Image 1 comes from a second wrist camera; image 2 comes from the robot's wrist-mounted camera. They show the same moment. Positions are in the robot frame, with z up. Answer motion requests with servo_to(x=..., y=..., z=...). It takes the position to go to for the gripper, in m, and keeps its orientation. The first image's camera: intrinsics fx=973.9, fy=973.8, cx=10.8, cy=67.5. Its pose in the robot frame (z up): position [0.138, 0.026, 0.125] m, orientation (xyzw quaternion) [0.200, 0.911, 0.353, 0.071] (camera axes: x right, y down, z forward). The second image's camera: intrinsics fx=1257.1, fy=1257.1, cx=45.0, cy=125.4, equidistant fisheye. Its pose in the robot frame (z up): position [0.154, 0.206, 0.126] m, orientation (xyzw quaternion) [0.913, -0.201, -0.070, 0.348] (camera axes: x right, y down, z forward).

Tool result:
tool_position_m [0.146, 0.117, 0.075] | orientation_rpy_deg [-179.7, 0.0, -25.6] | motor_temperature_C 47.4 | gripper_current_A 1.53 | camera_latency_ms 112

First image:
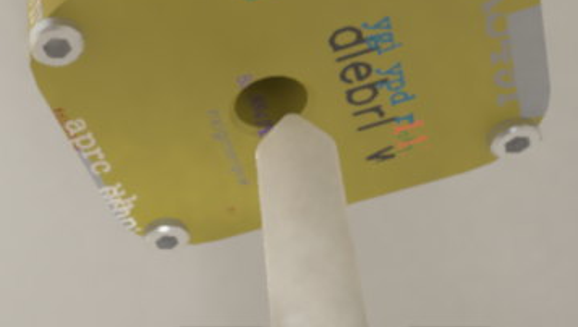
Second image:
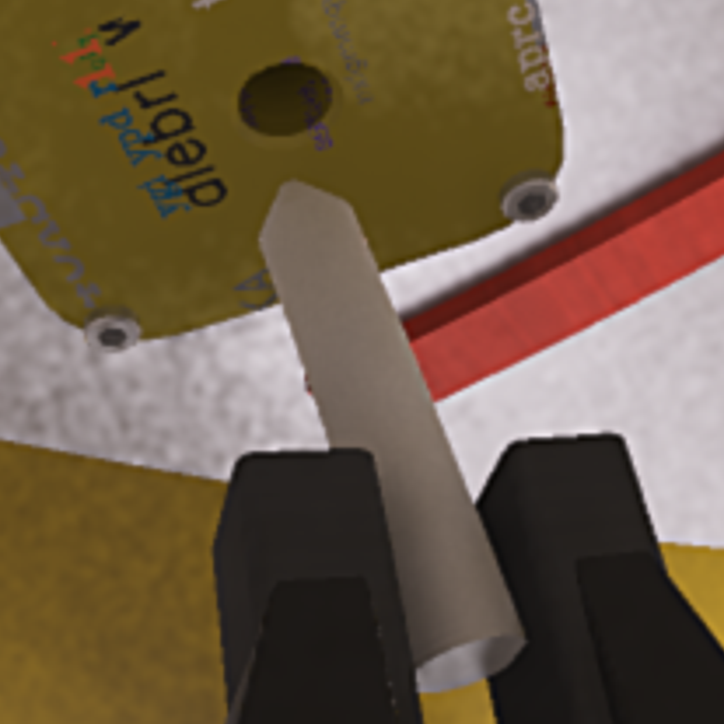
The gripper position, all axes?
[0.146, 0.117, 0.075]
